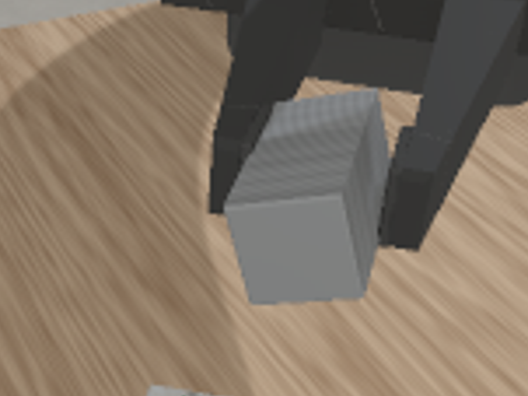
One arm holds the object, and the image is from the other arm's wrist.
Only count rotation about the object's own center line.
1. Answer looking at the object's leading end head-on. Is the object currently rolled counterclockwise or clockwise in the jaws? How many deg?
18.4° counterclockwise
